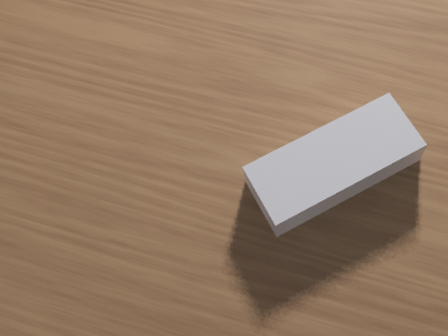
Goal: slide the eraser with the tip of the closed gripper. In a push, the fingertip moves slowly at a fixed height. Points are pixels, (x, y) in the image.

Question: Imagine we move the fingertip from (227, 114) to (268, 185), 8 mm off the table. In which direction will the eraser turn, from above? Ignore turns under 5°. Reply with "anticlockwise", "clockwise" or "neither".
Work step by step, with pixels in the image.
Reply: In the image, it goes mostly down.
The center of mass is at (334, 163).
The push's line passes left of the center of mass.
Pushing down, left of the center of mass, turns it counterclockwise.
Answer: anticlockwise
